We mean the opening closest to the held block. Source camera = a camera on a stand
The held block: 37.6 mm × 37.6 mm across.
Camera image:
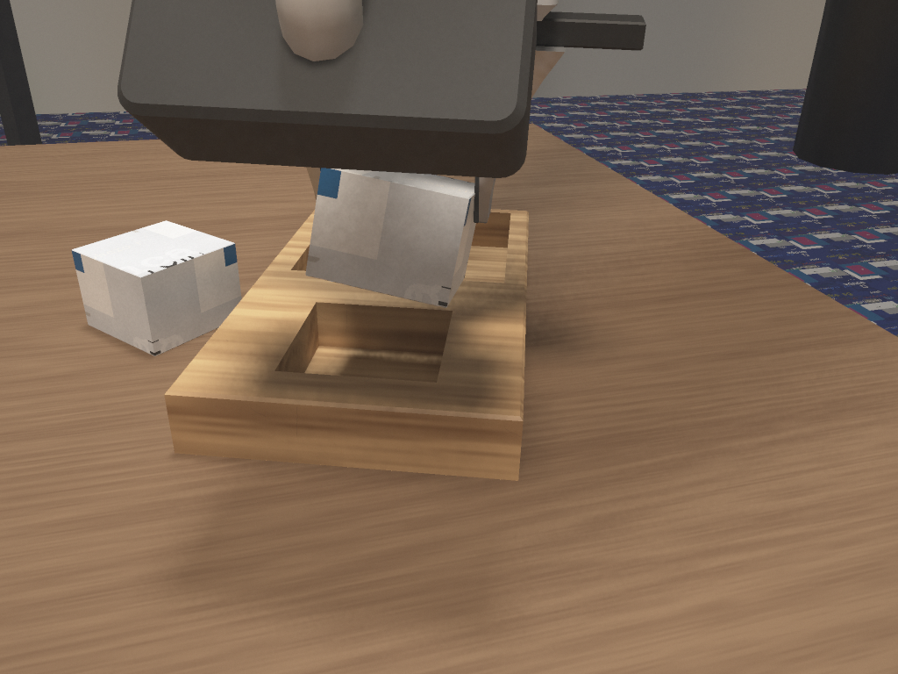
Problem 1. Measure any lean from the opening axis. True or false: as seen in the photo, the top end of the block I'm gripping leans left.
False

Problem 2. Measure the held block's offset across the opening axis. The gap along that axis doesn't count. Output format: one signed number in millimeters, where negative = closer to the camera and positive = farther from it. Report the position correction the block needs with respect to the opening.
1.0

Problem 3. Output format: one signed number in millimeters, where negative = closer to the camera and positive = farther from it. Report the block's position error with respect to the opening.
-1.0

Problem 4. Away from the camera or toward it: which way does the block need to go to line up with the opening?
away

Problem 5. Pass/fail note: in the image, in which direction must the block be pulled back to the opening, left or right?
Left

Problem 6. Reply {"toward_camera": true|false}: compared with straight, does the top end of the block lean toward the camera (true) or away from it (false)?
{"toward_camera": false}

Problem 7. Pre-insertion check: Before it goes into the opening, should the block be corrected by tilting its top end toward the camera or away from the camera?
Its top end should be tilted 9° toward the camera.

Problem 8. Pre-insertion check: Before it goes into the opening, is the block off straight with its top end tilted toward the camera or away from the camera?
Its top end is tilted 9° away from the camera.
